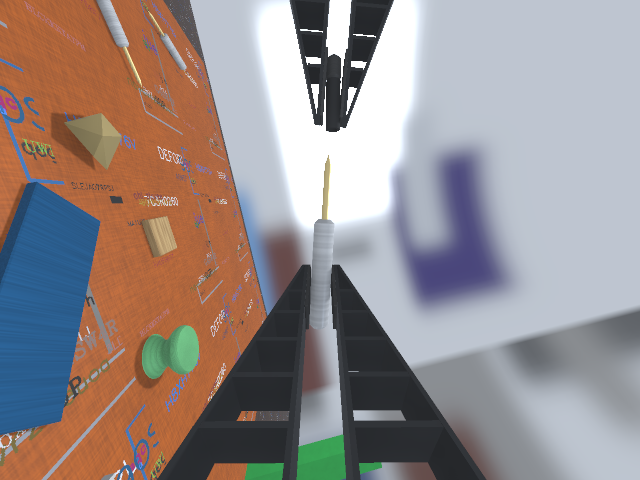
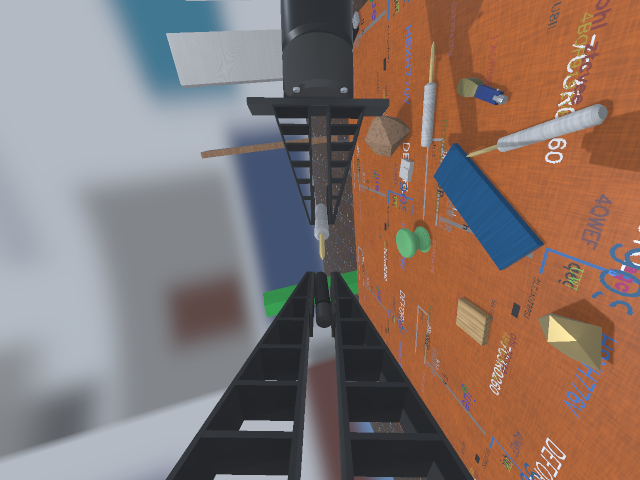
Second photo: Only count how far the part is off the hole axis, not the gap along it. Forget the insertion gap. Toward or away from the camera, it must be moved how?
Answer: Away from the camera
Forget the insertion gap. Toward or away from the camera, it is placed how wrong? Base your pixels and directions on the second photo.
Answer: Too much toward the camera
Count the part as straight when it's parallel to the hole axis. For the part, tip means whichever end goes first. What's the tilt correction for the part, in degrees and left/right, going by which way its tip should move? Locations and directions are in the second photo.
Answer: 2.7° right
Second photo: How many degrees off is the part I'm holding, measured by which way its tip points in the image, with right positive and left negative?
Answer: -2.7°
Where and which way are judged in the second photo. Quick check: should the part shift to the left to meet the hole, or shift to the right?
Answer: It should shift to the left.
